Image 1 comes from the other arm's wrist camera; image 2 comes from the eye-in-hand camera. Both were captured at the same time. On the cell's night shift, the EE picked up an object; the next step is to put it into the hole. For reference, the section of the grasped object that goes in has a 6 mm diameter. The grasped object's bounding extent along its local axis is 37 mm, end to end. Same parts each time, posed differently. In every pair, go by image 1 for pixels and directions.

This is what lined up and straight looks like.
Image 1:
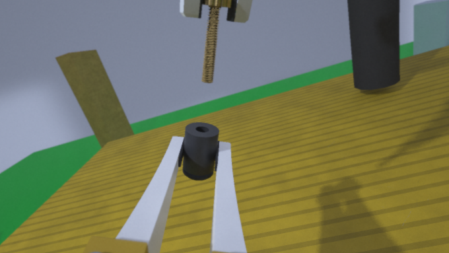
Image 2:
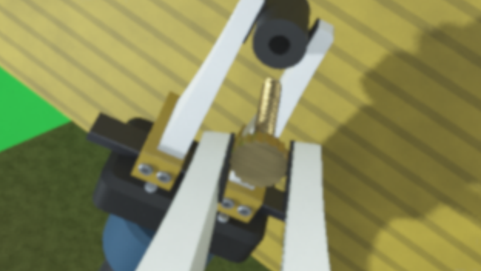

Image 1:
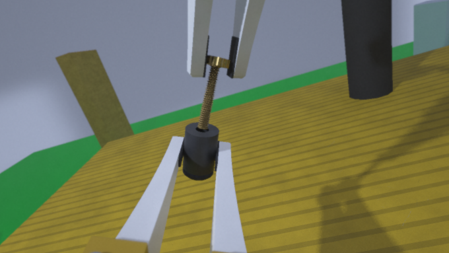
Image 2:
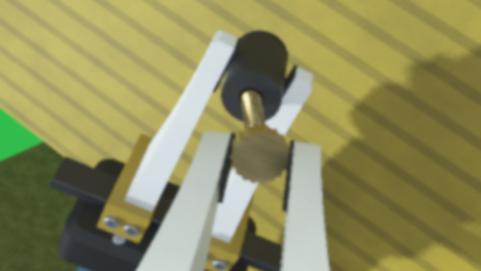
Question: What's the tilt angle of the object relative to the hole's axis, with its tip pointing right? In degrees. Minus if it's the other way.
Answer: -6

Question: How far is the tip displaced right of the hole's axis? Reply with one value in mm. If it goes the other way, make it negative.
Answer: 0.0

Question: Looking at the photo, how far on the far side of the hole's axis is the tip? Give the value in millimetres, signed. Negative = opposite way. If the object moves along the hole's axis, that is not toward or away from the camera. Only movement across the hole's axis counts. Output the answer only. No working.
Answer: -0.1

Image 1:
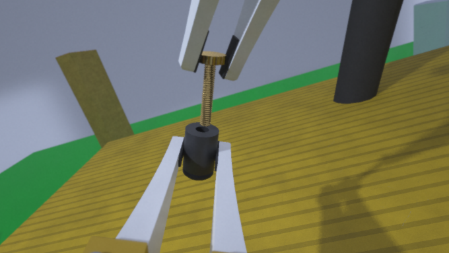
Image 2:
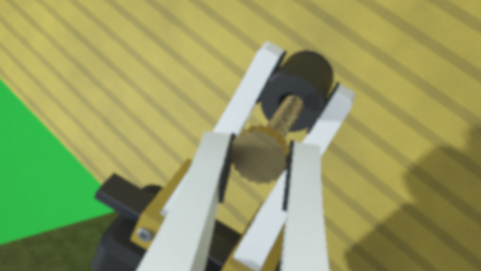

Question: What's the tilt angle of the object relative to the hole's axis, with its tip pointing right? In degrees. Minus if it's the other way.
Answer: 1

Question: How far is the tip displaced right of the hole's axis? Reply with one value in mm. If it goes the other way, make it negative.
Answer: 1.3

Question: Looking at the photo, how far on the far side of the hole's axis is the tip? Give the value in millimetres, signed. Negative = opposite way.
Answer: 1.6

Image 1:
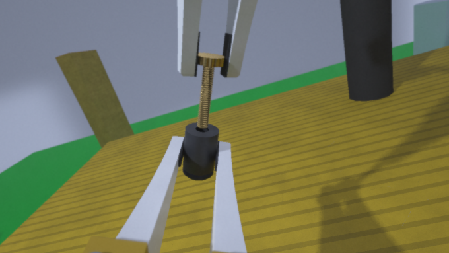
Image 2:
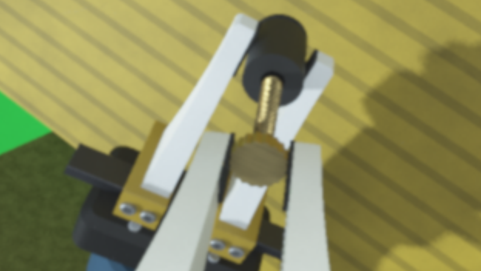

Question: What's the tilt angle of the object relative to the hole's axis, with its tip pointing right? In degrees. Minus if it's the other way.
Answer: 0

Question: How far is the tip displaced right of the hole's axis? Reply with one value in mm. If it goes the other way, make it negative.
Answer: 0.0

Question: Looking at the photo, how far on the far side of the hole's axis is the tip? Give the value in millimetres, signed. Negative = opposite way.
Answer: 0.0

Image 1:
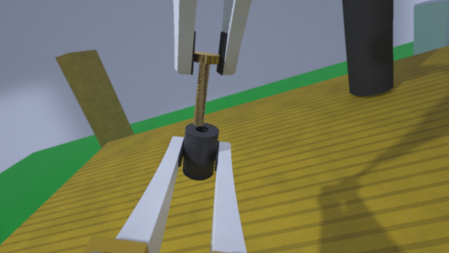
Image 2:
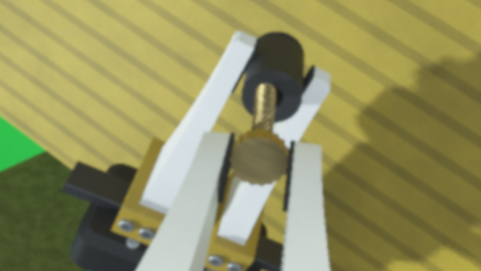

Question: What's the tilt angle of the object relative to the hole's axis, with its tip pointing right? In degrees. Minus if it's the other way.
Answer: -1

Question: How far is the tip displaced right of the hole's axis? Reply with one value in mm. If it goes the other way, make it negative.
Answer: -2.5

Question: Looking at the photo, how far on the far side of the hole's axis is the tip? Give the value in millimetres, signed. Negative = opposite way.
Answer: 2.1
